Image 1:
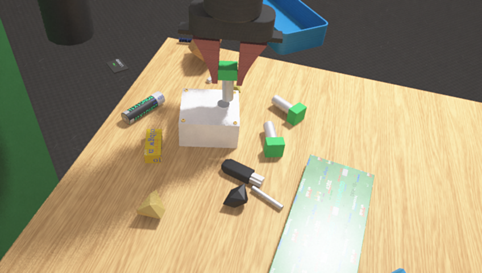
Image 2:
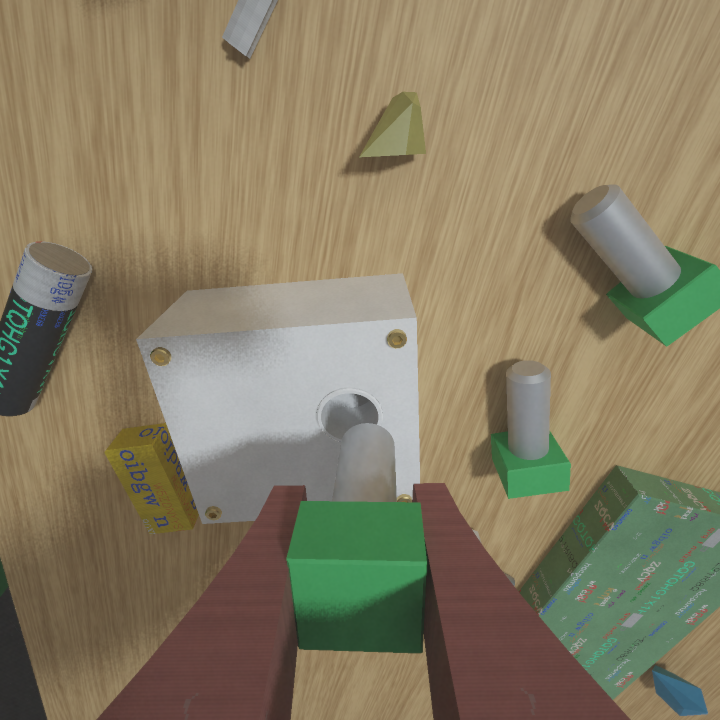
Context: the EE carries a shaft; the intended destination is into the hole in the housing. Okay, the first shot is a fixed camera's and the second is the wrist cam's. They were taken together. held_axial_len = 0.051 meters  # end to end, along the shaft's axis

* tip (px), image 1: (227, 99)
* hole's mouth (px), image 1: (223, 103)
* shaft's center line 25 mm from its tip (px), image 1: (227, 83)
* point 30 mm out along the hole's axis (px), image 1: (224, 85)
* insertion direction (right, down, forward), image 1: [-0.08, 0.71, 0.70]
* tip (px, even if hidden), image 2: (368, 441)
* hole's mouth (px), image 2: (349, 417)
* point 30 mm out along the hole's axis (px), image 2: (347, 492)
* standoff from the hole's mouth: 8.5 mm
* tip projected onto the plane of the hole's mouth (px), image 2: (367, 423)
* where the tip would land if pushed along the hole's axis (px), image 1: (227, 105)

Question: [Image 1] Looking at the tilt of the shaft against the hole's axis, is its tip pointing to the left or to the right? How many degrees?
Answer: 3° right

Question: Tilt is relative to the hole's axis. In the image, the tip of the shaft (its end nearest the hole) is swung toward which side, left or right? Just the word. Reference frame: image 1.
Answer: right

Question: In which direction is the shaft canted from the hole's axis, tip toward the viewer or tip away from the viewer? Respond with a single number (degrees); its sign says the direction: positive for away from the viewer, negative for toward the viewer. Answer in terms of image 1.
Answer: -4

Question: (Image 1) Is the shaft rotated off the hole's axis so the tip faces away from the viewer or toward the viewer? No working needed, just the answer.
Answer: toward

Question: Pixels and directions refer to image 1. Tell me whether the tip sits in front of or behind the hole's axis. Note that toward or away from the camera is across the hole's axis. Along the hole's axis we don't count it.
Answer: in front

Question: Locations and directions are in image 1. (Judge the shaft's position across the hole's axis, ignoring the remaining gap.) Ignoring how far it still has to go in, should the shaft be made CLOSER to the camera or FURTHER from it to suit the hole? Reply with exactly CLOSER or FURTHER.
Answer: FURTHER
